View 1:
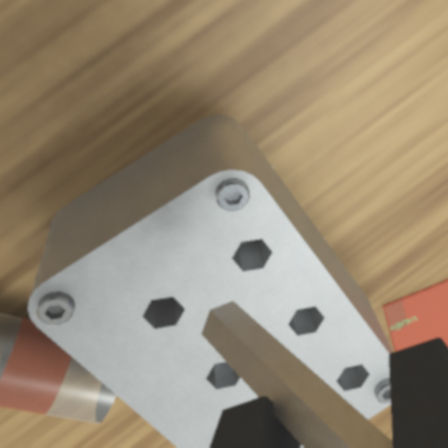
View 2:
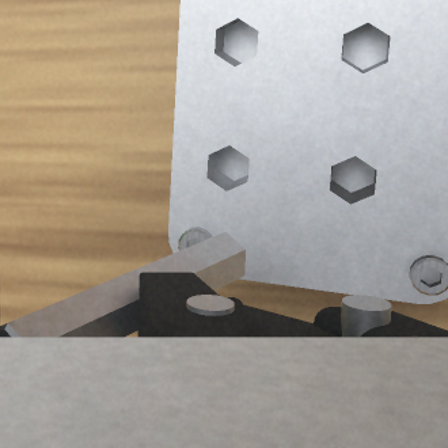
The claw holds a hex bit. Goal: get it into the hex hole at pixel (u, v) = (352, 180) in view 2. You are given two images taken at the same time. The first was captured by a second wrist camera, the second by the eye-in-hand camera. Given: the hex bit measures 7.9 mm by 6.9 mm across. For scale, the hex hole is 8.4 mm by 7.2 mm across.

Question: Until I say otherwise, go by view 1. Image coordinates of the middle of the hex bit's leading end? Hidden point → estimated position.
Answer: [223, 323]
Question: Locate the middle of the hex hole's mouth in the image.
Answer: [163, 312]
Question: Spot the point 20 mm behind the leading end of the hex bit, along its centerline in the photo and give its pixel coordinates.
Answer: [281, 380]
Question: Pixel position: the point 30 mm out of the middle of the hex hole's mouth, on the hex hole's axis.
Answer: [165, 435]
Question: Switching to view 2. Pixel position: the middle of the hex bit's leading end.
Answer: [226, 256]
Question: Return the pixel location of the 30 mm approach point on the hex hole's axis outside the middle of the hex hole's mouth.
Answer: [351, 224]
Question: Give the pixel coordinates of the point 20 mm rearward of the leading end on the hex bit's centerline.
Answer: [144, 294]
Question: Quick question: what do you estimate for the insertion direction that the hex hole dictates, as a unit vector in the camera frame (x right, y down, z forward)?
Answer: [0.33, -0.16, 0.93]
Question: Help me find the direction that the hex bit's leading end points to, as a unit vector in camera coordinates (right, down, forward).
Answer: [0.66, -0.14, 0.73]
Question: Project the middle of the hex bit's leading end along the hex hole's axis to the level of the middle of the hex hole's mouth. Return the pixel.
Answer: [248, 216]
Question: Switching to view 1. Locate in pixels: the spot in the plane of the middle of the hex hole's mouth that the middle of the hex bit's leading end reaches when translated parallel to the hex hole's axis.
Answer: [211, 239]
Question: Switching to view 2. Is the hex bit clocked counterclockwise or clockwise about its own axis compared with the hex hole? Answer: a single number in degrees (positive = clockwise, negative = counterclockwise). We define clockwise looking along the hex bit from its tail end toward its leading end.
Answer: -2
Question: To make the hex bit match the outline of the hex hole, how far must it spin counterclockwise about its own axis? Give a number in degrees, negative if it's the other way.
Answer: -2
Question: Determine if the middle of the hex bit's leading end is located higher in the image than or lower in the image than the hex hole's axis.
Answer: lower
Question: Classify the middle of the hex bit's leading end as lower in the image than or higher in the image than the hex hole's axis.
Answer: lower
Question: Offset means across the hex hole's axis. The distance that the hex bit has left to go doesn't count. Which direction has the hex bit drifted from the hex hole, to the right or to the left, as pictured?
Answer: It has drifted to the left.
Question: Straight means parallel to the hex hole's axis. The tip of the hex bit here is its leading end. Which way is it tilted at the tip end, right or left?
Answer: right
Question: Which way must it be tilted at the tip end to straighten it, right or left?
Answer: left
